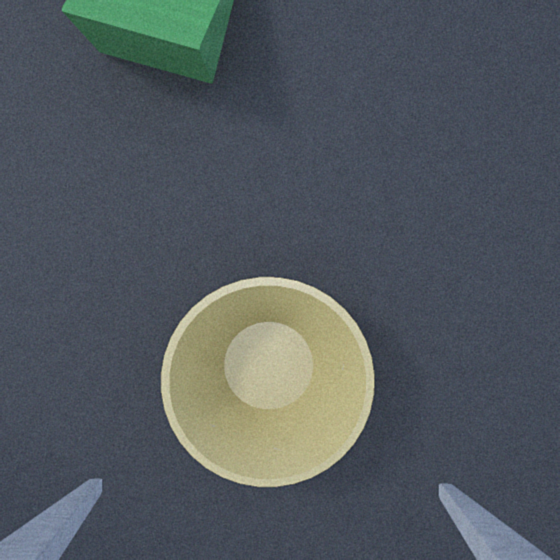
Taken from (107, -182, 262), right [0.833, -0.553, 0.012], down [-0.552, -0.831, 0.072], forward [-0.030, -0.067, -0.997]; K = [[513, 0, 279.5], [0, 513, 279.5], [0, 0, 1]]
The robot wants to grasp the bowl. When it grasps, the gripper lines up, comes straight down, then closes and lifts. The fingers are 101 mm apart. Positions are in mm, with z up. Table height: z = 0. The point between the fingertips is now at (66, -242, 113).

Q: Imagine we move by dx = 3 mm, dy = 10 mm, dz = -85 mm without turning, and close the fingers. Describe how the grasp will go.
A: It's held firmly, and lifts cleanly.
